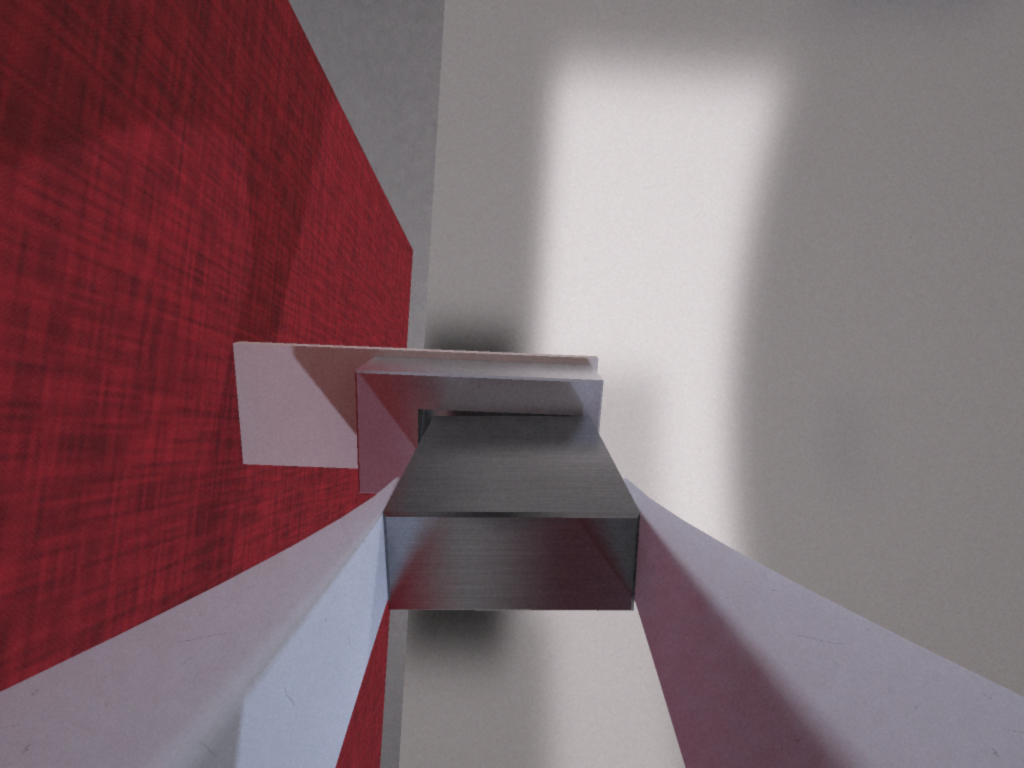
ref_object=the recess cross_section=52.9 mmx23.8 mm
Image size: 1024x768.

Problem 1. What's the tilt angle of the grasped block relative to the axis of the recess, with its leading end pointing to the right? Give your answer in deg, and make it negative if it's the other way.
0
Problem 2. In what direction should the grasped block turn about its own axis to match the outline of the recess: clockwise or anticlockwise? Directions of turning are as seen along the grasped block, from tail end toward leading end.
clockwise
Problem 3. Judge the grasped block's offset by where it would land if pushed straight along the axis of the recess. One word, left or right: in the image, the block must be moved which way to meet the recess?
left
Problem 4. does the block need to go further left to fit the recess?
yes
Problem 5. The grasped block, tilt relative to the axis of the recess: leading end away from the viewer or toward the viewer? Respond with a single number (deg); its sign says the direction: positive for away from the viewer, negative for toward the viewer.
0
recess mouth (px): (495, 445)
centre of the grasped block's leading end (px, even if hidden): (511, 447)
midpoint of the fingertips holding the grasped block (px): (511, 504)
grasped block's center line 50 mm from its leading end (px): (511, 521)
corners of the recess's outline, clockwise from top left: (418, 409), (575, 415), (570, 481), (418, 475)
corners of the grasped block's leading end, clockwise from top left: (436, 417), (587, 417), (584, 477), (438, 476)
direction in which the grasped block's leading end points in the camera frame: [0.00, -0.22, 0.97]
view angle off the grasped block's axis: 21°
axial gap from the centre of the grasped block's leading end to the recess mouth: 1.2 mm
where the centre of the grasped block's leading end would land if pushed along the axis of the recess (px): (511, 446)
